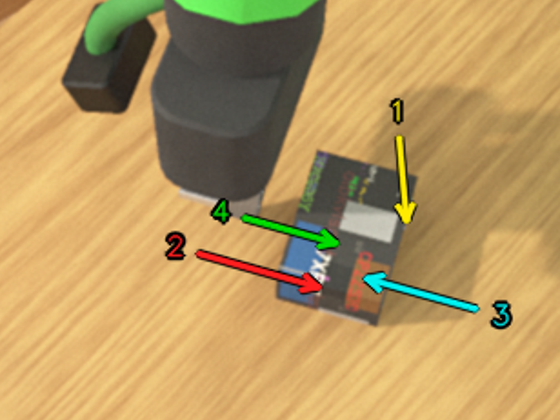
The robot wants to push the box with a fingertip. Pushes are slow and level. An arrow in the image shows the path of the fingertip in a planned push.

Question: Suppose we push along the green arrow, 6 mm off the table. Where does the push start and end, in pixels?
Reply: From [244, 218] to [335, 243]

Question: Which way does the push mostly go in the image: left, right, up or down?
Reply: right

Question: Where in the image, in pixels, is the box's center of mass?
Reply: [346, 237]

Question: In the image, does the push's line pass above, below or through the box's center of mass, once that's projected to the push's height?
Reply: Through it

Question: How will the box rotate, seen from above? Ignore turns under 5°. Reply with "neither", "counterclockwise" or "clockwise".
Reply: neither
